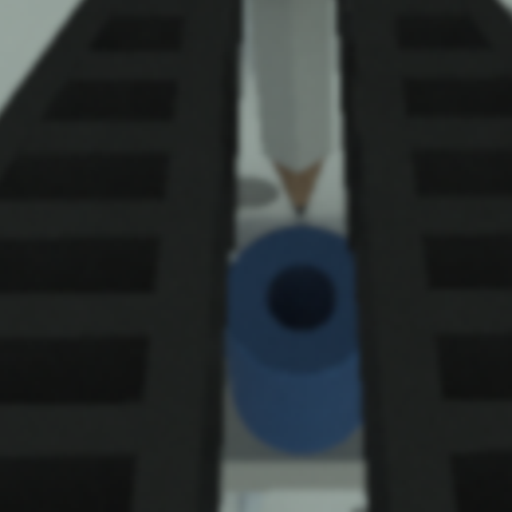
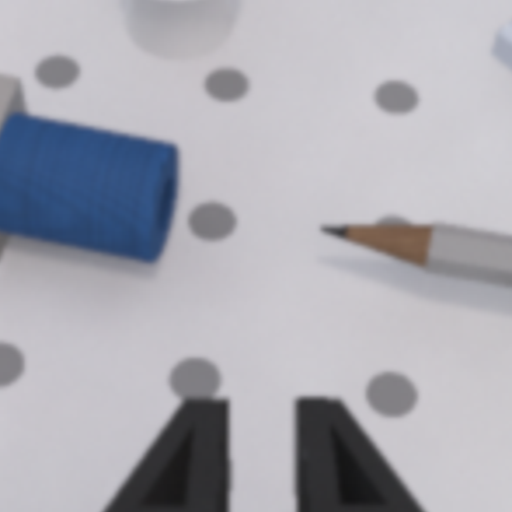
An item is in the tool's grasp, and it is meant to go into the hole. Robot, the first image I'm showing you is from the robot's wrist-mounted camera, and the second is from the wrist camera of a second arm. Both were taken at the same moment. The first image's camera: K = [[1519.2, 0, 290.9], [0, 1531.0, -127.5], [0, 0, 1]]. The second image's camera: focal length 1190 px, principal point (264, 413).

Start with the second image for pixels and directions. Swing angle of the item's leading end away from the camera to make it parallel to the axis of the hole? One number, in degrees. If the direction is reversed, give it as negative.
-1
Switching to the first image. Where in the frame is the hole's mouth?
(301, 297)
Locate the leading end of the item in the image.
(300, 213)
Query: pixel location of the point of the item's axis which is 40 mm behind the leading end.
(293, 39)
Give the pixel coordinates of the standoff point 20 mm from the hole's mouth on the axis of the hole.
(300, 230)
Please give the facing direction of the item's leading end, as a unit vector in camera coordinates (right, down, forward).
[0.02, 0.61, 0.79]
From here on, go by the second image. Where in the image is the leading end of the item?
(320, 228)
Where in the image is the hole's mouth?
(165, 204)
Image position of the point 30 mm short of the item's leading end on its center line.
(486, 256)
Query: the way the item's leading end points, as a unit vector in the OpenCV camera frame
[-0.98, -0.18, 0.09]
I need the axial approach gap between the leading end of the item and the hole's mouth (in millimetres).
29 mm
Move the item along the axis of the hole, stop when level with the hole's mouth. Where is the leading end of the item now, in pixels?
(165, 196)
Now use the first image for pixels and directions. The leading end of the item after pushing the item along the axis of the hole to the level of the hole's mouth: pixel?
(301, 312)
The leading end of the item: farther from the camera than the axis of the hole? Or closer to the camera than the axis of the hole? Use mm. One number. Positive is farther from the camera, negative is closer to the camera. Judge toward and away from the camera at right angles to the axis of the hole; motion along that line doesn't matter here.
-2
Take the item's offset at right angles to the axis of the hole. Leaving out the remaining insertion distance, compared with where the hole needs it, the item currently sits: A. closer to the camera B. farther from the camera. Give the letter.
A
